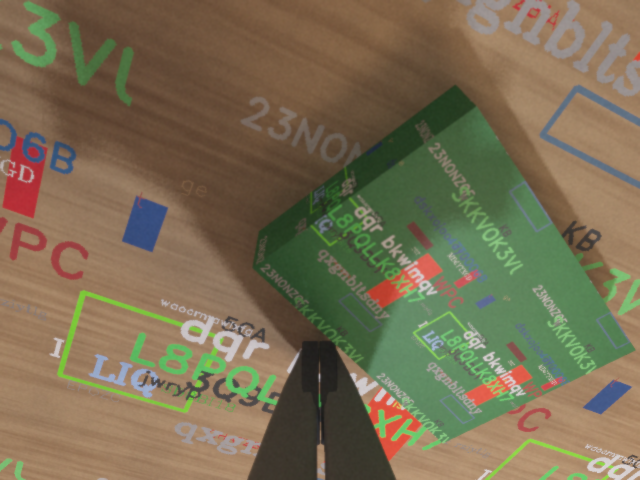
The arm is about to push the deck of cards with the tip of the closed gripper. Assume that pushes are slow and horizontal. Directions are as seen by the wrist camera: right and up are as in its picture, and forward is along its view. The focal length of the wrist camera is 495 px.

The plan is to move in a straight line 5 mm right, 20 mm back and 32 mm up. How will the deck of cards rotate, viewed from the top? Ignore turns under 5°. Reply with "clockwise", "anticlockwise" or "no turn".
clockwise

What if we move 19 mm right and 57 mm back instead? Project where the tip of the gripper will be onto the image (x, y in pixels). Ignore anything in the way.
(405, 424)
